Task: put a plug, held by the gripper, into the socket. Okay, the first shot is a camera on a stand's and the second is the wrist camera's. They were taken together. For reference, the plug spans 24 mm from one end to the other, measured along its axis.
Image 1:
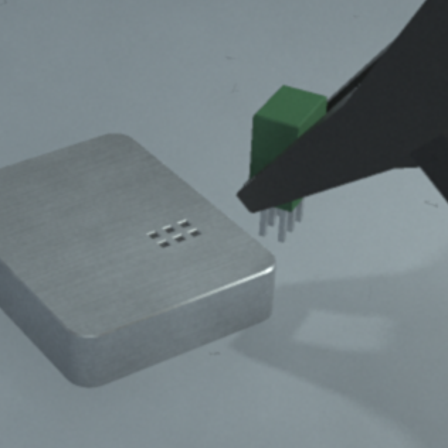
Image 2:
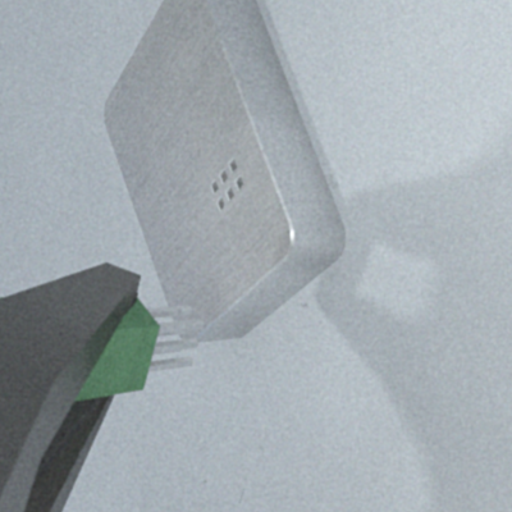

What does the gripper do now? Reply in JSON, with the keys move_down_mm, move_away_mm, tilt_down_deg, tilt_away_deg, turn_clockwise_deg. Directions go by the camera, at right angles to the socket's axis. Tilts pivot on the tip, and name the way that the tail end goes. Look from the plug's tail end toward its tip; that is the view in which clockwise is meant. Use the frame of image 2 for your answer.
{"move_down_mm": -24.4, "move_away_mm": 15.4, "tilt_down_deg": 0, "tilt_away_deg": 0, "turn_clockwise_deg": 29}
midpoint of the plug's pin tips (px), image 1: (280, 227)
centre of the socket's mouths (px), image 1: (174, 233)
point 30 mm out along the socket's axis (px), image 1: (178, 95)
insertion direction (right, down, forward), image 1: [0.00, 0.80, 0.60]
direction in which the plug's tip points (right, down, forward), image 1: [0.00, 0.80, 0.60]
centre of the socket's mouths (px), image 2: (226, 184)
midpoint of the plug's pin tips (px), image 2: (190, 335)
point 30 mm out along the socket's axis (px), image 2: (36, 167)
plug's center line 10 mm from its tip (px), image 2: (122, 343)
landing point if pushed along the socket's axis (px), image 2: (286, 325)
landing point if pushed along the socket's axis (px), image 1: (274, 308)
